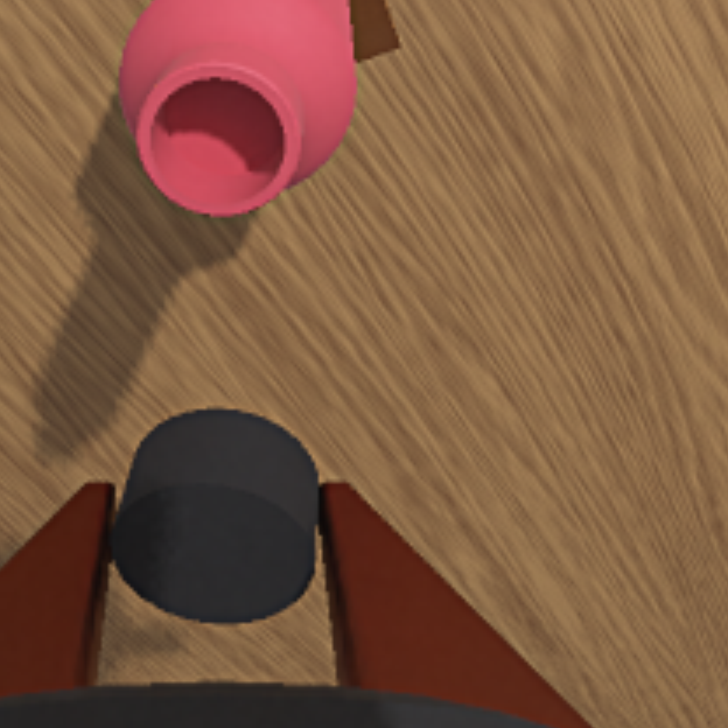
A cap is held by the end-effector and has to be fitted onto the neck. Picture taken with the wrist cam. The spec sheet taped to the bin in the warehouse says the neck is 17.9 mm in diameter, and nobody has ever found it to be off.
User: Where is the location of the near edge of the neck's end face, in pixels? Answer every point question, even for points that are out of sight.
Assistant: [232, 64]
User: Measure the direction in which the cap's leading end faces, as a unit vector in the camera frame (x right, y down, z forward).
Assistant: [0.12, -0.51, 0.85]
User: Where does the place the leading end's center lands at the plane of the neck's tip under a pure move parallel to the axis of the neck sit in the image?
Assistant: [230, 450]
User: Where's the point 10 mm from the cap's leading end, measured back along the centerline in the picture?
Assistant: [215, 537]
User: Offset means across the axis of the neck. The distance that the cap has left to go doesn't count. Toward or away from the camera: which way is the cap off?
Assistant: Away from the camera
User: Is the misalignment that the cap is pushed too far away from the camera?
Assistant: Yes
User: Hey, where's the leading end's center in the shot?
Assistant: [224, 481]
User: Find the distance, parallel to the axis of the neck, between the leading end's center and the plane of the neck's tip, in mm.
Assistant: 6.1 mm
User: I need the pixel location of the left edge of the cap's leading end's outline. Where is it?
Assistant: [132, 461]
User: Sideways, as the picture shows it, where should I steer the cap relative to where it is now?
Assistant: Further left
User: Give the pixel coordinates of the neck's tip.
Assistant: [217, 142]
